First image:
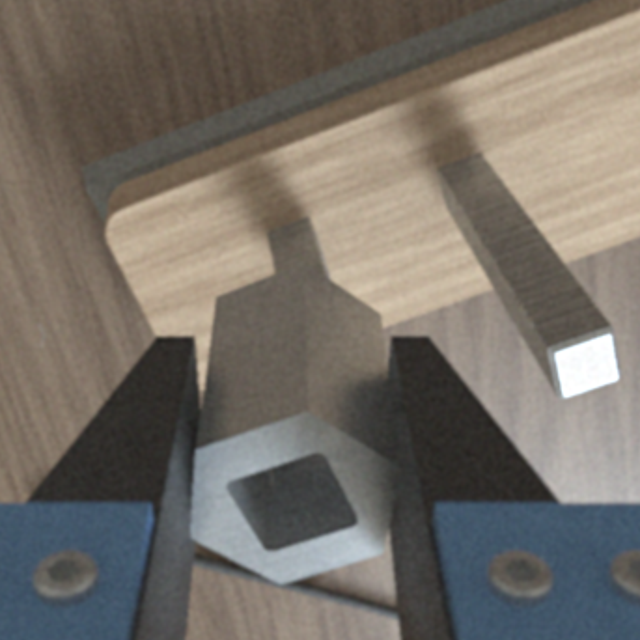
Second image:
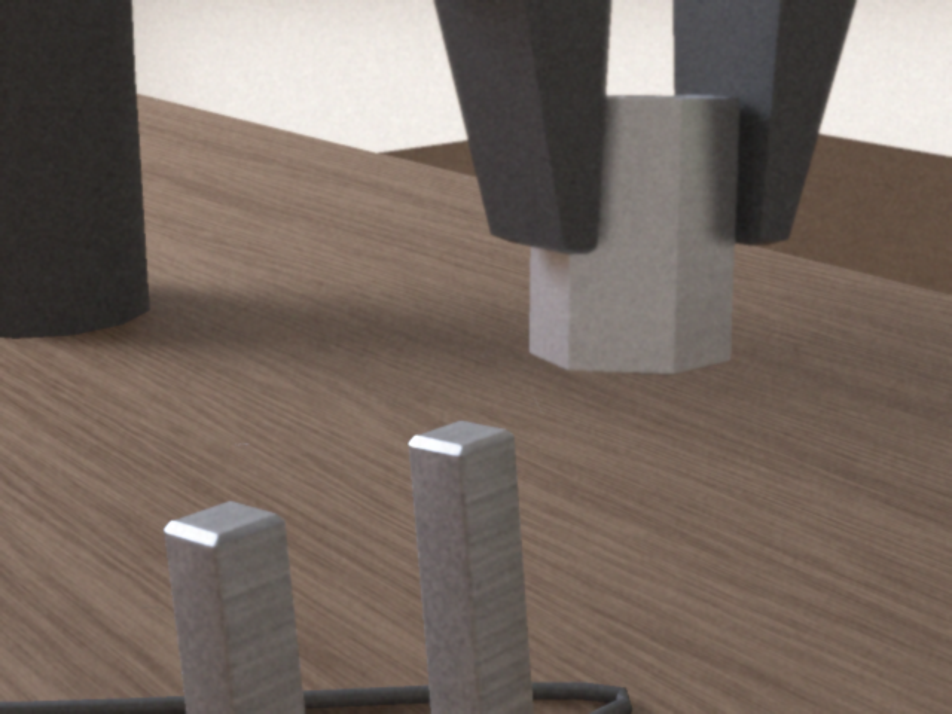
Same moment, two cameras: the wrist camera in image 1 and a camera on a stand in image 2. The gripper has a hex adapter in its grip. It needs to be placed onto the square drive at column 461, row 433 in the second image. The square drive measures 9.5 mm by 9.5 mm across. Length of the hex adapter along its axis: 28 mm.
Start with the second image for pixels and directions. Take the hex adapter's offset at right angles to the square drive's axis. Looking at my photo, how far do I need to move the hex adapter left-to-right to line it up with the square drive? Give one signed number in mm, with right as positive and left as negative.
-19.7 mm
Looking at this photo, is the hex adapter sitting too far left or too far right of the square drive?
It's sitting too far right.
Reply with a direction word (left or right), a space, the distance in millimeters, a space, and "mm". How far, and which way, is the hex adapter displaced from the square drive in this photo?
right 19.7 mm
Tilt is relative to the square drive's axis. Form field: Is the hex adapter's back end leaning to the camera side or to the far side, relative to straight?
The back end leans 4° to the far side.
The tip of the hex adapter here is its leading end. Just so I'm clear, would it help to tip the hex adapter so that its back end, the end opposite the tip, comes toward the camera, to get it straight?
Yes
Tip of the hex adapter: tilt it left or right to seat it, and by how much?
Right by 4°
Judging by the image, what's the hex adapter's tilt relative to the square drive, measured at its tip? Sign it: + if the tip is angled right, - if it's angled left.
-4°
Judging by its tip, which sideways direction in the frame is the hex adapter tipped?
Left
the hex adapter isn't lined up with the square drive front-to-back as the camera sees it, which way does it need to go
back, away from the camera
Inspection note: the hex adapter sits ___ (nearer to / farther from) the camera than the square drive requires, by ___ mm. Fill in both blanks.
Nearer to, 18.5 mm
